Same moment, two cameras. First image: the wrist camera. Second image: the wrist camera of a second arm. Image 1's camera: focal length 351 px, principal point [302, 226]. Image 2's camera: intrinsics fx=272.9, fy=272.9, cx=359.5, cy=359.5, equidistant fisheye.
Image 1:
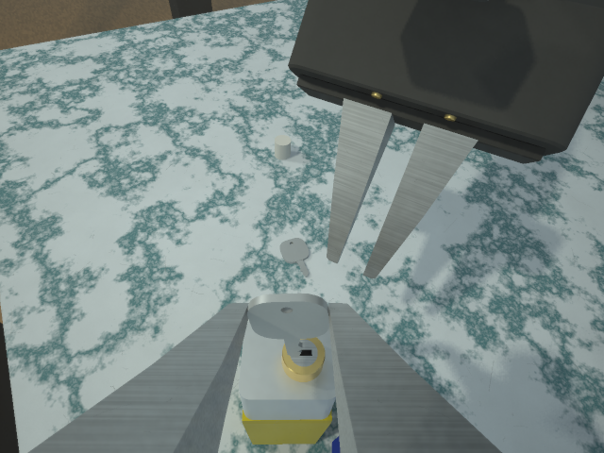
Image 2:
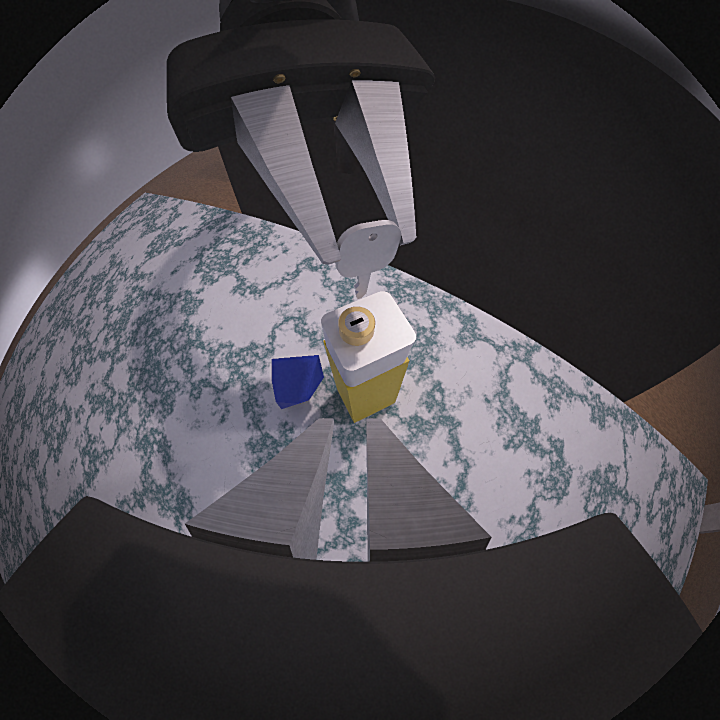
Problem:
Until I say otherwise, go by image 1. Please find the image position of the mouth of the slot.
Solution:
[303, 352]

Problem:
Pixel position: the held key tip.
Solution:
[296, 355]

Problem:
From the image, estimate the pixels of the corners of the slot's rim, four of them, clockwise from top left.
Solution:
[295, 349], [311, 349], [312, 355], [295, 355]

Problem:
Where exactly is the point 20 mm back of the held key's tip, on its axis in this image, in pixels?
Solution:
[292, 334]

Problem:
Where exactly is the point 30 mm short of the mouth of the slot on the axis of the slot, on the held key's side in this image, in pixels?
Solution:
[308, 321]

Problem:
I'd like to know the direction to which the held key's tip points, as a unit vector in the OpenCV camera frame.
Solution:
[0.07, 0.67, 0.74]

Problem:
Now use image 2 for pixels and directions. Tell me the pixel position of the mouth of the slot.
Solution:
[356, 321]

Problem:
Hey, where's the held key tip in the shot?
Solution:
[358, 297]

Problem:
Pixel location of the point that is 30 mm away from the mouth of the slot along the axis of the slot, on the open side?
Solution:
[357, 288]

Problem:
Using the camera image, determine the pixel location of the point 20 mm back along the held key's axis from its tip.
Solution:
[363, 270]

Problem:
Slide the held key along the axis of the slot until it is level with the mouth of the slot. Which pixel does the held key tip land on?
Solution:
[358, 310]

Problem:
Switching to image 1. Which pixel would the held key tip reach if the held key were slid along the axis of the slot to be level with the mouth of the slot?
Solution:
[295, 366]

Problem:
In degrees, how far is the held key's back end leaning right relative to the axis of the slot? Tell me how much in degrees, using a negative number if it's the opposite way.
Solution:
-7

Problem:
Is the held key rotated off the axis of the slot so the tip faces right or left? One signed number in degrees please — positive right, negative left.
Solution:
7

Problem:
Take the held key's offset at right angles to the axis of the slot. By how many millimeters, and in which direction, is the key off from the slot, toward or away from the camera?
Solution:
6.8 mm toward the camera

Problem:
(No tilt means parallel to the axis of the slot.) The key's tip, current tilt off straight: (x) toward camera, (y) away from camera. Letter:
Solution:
y

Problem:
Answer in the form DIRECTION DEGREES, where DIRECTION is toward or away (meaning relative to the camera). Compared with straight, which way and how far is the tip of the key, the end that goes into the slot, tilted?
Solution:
away 2

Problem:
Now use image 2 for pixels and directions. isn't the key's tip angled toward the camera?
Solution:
yes

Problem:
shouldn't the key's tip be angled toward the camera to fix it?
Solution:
no
